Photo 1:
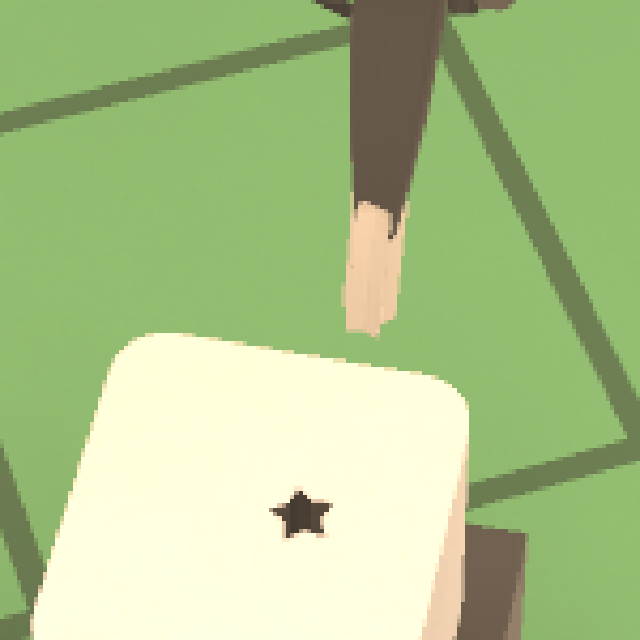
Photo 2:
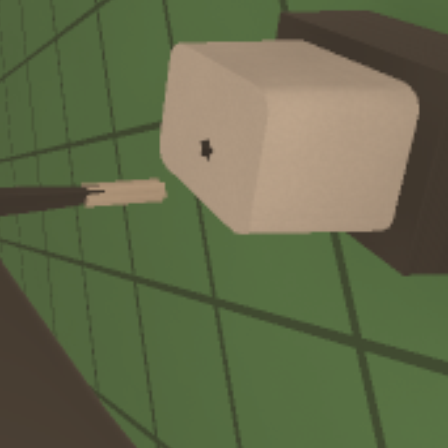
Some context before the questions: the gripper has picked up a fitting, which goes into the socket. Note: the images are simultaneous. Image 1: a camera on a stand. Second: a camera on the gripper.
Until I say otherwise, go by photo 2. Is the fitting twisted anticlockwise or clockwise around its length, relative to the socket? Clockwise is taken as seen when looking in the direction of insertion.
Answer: clockwise
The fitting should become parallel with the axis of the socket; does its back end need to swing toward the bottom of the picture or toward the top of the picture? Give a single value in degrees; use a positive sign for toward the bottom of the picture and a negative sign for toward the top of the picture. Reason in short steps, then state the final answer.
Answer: Leading end at x=161, y=189
20 mm back along its center line: x=41, y=198
If it were straight, that would be at x=40, y=192
The difference has a component of 6.7 px toward the bottom of the picture
At about 6.24 px/mm, that's 6.7 / 6.24 = 1.1 mm
Its back end leans asin(1.1 / 20) = 3° that way, so its leading end points toward the top of the picture
Final answer: -3
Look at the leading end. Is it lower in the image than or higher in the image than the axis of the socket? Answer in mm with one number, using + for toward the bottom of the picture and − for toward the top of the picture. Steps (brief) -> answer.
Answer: Leading end at x=161, y=189, socket at x=206, y=149
Gap along the axis ≈ 11.9 mm
Pushed straight in, it lands at x=233, y=188
Its miss has a component of 39.8 px toward the bottom of the picture
Scale that way ≈ 6.02 px/mm
Offset = 39.8 / 6.02 = 6.6 mm
Final answer: 6.6
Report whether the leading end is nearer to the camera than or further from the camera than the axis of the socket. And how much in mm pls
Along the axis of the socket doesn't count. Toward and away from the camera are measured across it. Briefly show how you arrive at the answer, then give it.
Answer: Photo 2: leading end at x=161, y=189, socket at x=206, y=149
Photo 1: leading end at x=366, y=318, socket at x=302, y=515
Let g be the gap along the axis, d the offset away from photo 2's camera, and s the offset downward in photo 2
s ≈ 6.6 mm
In photo 2 it looks 7.2 mm out along the axis: 0.87 g + 0.49 d - 0.01 s = 7.2
In photo 1 it looks 13.2 mm out along the axis: 0.57 g - 0.79 d + 0.23 s = 13.2
Solving: g = 11.9 mm, d = -6.2 mm
Final answer: 6.2 mm nearer
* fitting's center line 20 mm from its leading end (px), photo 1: x=386, y=126
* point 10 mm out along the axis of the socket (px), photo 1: x=301, y=429
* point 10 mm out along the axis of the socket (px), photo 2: x=149, y=150
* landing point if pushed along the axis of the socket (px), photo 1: x=365, y=422
